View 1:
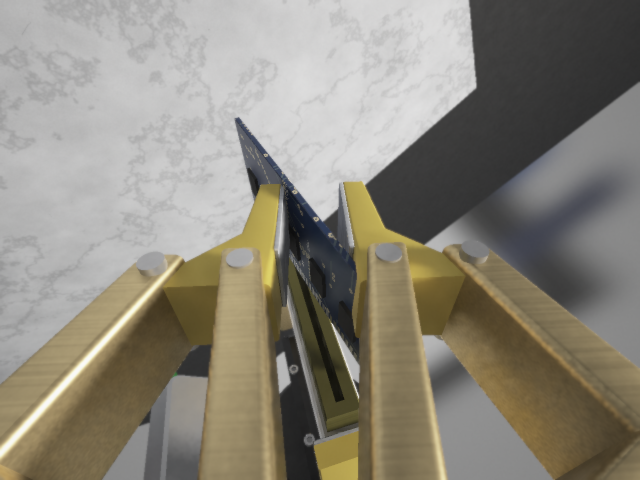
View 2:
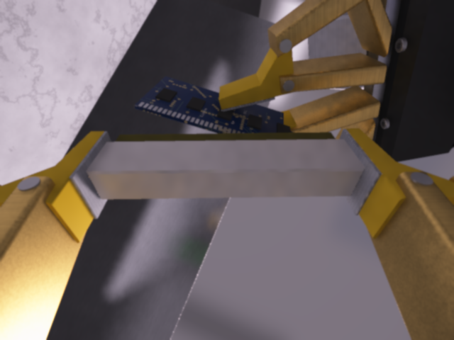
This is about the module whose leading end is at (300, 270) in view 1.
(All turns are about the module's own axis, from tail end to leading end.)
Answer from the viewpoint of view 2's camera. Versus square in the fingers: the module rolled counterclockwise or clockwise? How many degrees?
Clockwise, 27.7°

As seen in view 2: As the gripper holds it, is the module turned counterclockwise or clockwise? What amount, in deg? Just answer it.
Clockwise, 27.7°

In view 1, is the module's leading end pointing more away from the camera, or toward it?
Away

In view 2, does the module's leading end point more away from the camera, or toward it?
Toward

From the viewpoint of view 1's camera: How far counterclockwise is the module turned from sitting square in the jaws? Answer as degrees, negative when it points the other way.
+27.7
